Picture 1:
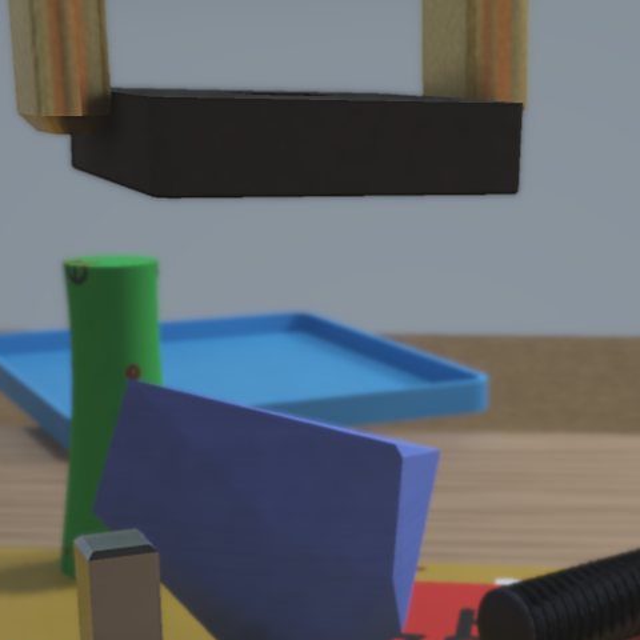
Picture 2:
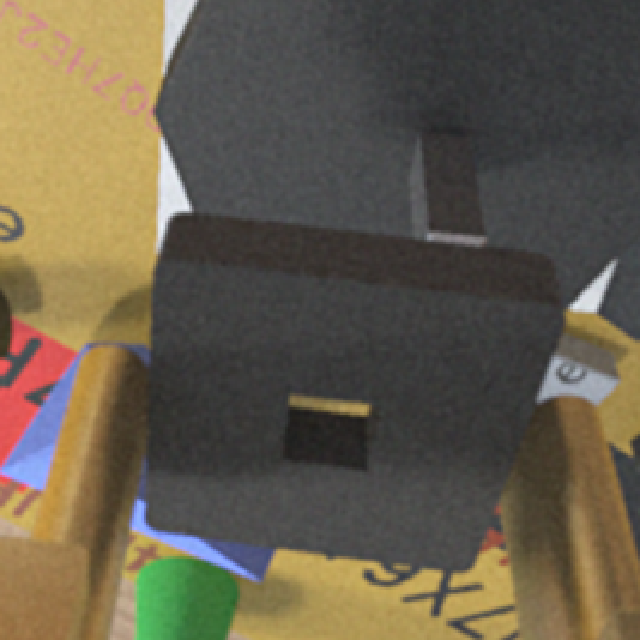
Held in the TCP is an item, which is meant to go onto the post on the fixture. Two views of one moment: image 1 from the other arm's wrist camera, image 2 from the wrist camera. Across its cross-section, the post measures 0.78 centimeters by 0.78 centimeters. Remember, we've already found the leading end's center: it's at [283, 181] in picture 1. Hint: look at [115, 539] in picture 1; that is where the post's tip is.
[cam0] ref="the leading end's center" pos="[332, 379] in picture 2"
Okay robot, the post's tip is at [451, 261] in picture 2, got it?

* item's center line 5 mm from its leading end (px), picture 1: [283, 130]
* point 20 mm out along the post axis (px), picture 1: [104, 362]
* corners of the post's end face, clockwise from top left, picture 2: [433, 240], [479, 245], [468, 282], [424, 278]
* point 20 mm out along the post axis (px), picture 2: [462, 353]
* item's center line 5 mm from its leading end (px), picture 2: [330, 410]
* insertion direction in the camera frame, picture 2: [0.12, -0.68, 0.72]
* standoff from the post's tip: 39 mm
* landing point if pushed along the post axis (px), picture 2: [336, 186]
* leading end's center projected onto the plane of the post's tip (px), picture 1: [291, 545]

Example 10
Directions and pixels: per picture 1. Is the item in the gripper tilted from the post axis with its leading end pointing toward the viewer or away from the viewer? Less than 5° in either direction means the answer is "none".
none

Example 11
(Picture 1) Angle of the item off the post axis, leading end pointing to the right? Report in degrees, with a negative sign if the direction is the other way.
-1.3

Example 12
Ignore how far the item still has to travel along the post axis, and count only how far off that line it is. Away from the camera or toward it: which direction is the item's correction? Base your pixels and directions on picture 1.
Away from the camera.

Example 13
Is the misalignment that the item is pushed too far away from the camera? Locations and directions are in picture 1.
No

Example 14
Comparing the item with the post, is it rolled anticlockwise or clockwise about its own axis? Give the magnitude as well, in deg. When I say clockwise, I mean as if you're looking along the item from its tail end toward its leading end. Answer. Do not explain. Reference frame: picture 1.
0.0°

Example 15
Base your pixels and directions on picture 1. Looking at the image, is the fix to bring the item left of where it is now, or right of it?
The fix is to bring it left.

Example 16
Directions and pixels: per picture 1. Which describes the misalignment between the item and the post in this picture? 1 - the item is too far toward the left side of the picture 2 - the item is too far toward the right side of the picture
2
